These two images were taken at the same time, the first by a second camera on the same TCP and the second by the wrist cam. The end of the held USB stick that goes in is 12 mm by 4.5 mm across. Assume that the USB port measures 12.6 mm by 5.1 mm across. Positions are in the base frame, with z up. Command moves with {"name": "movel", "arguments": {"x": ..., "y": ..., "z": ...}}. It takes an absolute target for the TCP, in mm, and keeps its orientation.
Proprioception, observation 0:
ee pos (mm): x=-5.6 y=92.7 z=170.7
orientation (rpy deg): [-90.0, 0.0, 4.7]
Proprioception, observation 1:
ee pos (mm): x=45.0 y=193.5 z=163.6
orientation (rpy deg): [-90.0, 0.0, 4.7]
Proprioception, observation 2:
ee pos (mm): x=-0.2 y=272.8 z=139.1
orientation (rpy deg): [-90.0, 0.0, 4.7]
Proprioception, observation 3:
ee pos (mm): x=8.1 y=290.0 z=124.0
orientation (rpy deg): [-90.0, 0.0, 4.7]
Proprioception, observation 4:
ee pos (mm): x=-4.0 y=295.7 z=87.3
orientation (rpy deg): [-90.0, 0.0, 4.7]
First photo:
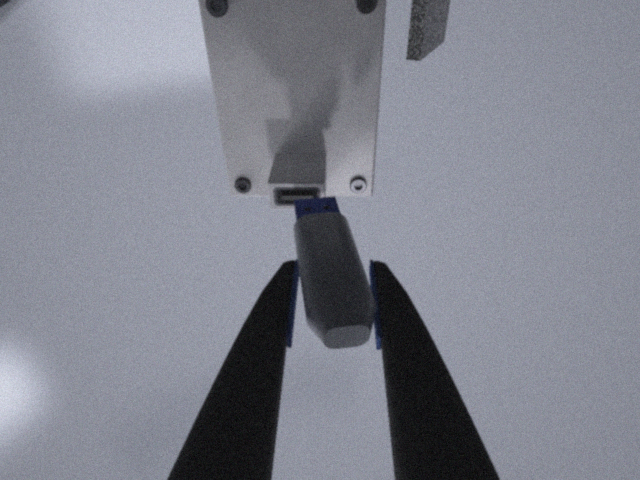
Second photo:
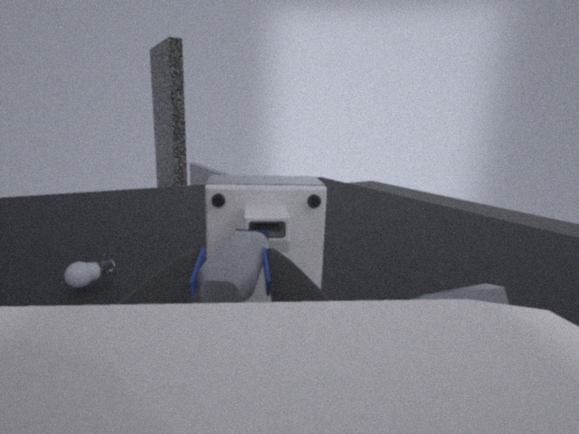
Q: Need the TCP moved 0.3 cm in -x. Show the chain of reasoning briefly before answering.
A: Now at x=-4.0 y=295.7 z=87.3
Move by x=-3.0 y=0.0 z=0.0
x: -4.0 - 3.0 = -7.0
y: 295.7 + 0.0 = 295.7
z: 87.3 + 0.0 = 87.3
=> {"name": "movel", "arguments": {"x": -7.0, "y": 295.7, "z": 87.3}}

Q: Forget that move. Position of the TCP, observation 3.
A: x=8.1 y=290.0 z=124.0

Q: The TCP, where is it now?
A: x=-4.0 y=295.7 z=87.3
